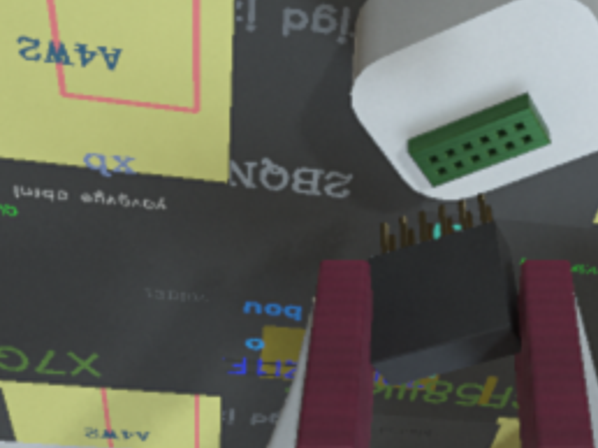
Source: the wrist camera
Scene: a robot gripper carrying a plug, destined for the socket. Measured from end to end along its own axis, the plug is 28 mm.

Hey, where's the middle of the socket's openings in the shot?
(479,149)
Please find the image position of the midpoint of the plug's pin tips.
(435,215)
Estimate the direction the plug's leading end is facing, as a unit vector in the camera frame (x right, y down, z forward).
[-0.07, -0.75, 0.66]
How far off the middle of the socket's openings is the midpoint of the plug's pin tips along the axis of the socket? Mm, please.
18.8 mm
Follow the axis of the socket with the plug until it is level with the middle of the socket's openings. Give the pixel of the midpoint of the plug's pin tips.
(433,140)
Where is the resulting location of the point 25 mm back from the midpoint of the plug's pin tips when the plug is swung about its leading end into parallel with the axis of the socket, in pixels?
(439,338)
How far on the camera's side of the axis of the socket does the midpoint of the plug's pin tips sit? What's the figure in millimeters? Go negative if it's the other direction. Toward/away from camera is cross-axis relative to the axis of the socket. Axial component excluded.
3.0
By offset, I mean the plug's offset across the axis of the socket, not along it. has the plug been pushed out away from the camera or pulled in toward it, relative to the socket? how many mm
pulled in toward the camera, 3.0 mm
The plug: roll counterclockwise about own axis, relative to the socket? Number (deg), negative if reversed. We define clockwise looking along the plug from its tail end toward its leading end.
-5
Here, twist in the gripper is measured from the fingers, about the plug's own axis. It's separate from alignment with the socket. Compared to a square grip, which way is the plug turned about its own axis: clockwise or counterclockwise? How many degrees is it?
counterclockwise, 21 degrees
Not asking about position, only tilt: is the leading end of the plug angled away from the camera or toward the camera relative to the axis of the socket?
toward
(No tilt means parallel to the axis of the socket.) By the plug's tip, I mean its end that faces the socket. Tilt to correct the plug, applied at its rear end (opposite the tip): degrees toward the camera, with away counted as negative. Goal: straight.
3°
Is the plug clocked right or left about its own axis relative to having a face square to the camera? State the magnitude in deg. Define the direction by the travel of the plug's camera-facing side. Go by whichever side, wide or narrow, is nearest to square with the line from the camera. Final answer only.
left, 18 degrees
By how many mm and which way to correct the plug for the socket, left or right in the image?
8.4 mm right
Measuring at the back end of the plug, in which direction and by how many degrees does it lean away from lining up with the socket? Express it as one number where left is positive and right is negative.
-2°
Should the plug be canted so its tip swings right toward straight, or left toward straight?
Right
